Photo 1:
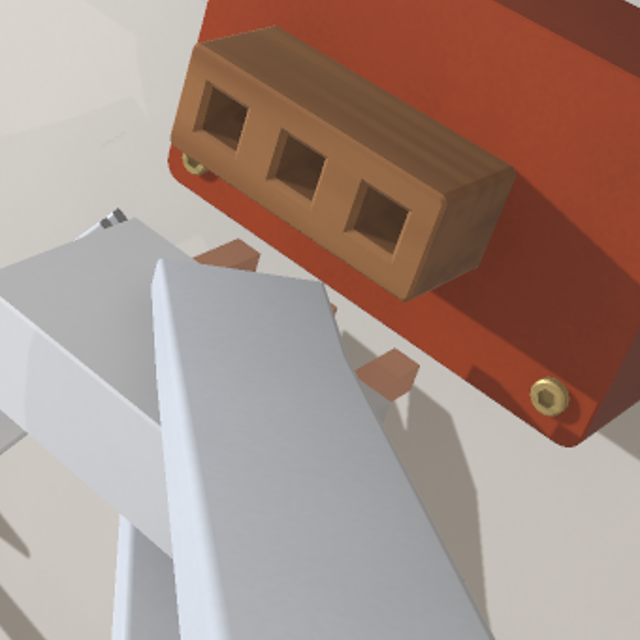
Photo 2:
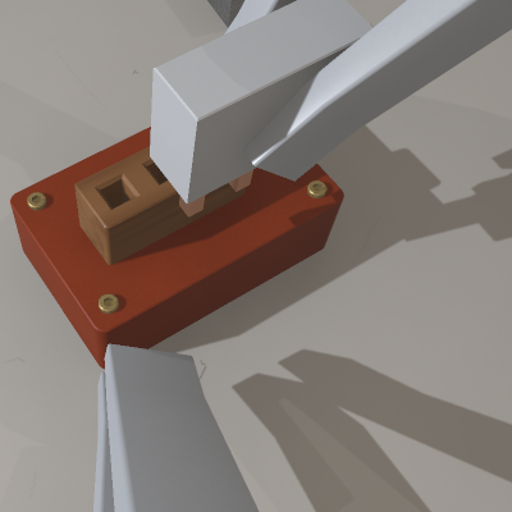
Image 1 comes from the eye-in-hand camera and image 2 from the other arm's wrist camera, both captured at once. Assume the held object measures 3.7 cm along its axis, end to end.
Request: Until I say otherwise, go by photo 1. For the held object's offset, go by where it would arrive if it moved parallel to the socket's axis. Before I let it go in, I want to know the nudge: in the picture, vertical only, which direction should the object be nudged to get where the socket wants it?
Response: Up

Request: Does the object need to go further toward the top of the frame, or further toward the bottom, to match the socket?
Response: Further toward the top

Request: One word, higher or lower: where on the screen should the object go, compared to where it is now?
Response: higher

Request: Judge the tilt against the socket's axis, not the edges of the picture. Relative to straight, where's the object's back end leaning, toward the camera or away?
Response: It's leaning away from the camera.
